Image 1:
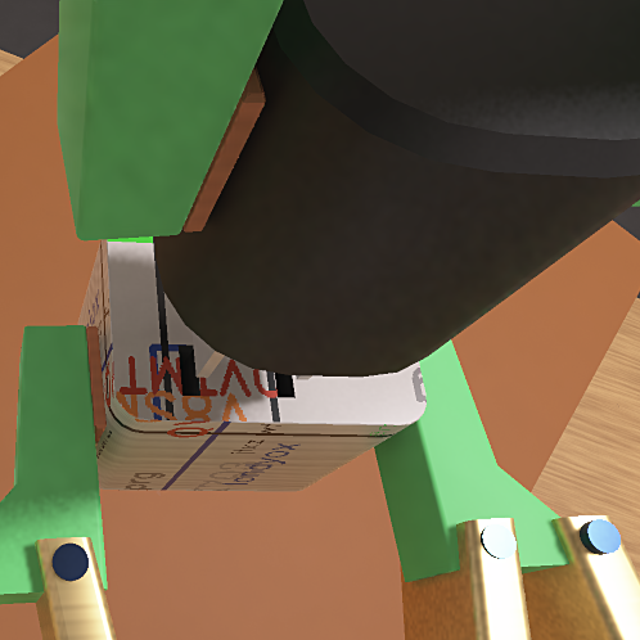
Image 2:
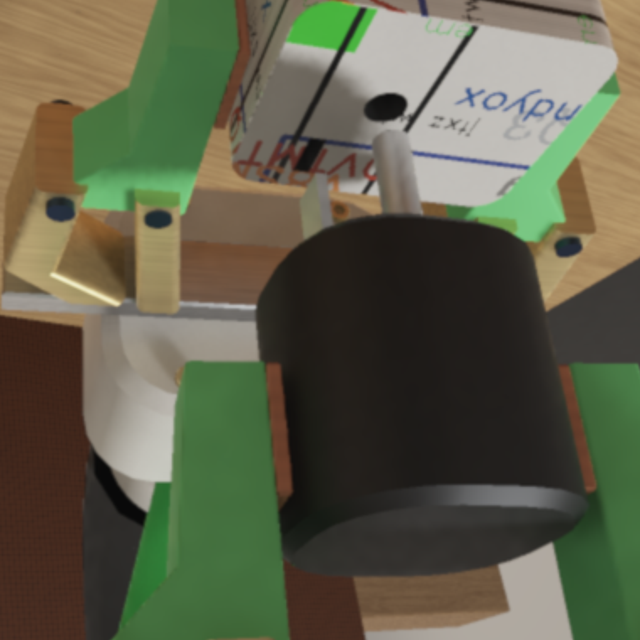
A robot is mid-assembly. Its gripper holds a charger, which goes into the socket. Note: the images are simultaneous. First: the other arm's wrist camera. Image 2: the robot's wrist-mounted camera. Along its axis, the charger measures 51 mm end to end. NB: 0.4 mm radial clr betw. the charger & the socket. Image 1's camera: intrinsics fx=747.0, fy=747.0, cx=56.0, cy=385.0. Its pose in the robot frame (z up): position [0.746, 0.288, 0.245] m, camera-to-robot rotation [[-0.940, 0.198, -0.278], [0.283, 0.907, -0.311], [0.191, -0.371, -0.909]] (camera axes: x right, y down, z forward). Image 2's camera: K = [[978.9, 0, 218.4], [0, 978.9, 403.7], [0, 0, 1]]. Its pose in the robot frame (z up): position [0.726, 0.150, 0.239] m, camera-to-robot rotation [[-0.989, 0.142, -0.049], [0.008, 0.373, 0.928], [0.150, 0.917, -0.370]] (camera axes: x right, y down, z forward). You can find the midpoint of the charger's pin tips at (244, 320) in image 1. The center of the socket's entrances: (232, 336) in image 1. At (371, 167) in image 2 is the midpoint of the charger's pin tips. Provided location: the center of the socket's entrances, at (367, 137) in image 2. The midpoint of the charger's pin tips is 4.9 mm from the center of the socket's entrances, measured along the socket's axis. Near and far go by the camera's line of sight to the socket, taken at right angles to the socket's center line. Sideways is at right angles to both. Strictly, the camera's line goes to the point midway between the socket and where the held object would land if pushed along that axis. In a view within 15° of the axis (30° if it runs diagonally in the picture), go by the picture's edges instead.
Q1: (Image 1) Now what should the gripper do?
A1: It's lined up and straight, so guide it straight in.
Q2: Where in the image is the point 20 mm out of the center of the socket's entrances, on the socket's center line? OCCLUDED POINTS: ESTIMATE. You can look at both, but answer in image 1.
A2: (290, 256)
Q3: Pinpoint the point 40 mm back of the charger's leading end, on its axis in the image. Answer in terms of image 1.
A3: (412, 87)
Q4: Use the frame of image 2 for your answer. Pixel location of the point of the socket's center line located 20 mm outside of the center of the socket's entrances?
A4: (387, 266)
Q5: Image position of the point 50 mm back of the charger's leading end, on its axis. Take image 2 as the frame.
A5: (427, 537)
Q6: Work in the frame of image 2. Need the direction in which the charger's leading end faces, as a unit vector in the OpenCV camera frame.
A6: [-0.06, -0.92, 0.40]
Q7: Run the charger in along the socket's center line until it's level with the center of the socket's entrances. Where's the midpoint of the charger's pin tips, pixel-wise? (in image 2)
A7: (366, 137)
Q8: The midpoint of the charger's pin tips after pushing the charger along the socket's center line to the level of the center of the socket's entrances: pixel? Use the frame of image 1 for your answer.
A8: (232, 336)
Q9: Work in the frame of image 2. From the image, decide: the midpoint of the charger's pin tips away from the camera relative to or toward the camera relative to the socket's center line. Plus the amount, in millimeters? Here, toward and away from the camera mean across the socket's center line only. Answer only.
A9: away, 0.1 mm
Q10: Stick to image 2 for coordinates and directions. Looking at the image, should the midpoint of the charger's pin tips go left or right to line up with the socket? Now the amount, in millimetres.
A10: right, 0.1 mm
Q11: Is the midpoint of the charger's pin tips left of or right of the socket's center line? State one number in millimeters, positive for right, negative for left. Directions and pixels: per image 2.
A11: -0.1
